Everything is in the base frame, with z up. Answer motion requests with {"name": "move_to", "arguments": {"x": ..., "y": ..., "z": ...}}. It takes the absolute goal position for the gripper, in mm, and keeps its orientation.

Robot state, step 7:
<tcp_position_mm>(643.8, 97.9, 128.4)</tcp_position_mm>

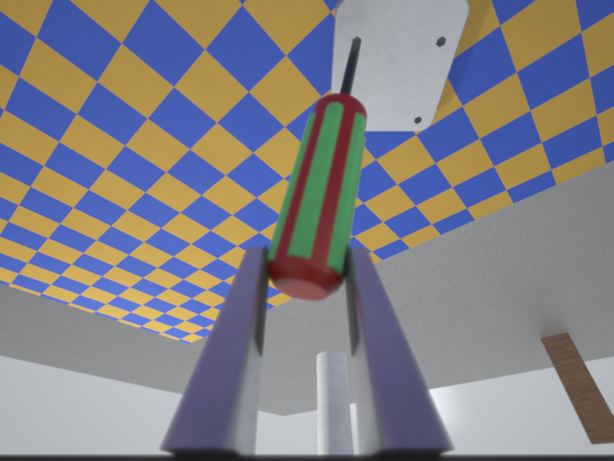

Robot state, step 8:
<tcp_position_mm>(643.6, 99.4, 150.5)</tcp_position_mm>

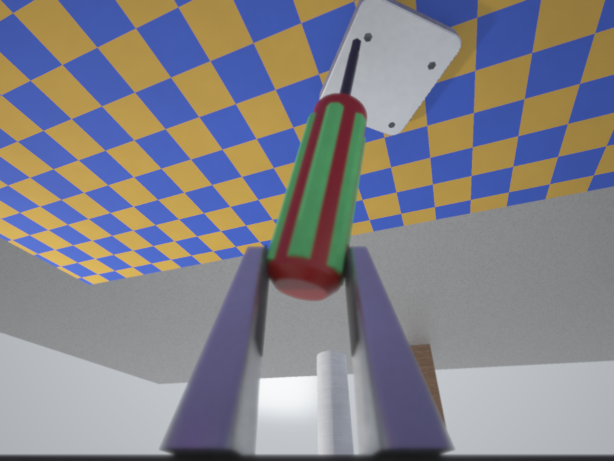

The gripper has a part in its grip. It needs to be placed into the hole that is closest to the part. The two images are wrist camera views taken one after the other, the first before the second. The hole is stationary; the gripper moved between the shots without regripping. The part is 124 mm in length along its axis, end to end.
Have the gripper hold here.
{"name": "move_to", "arguments": {"x": 643.6, "y": 99.4, "z": 150.5}}
